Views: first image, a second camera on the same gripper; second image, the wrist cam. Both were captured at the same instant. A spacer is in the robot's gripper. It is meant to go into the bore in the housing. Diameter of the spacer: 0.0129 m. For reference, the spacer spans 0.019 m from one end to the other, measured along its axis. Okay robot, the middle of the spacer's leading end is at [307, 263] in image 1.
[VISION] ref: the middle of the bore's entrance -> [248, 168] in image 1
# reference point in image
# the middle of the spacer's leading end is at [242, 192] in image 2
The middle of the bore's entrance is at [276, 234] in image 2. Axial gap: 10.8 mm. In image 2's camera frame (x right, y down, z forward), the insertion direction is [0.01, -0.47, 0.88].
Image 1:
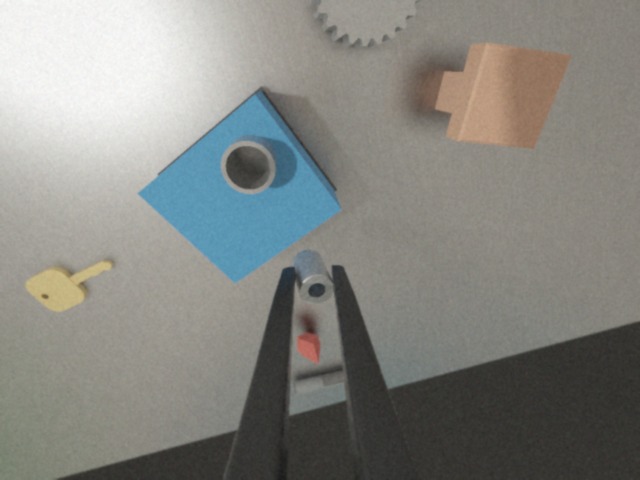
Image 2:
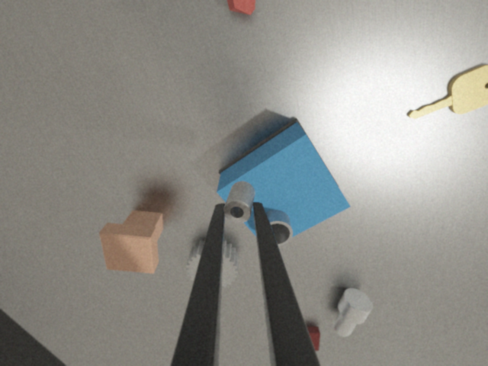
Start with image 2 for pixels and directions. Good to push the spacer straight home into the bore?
Not yet. Swing the spacer's rear end 7.4° to the right, pivoting on its leading end. Shift the spacer 17.2 mm to the right and 38.8 mm further from the camera. Then push it straight in.
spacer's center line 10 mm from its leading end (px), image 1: [312, 277]
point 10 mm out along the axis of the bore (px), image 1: [245, 176]
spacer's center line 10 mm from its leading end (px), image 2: [239, 202]
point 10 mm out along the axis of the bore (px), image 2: [278, 245]
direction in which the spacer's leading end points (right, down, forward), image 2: [0.14, -0.47, 0.87]
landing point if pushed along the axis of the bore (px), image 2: [243, 182]
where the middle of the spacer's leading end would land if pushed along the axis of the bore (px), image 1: [306, 250]
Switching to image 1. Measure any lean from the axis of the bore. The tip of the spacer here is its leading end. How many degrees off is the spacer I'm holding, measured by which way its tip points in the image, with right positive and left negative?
-7.3°
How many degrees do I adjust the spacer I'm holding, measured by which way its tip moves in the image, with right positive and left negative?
7.3°
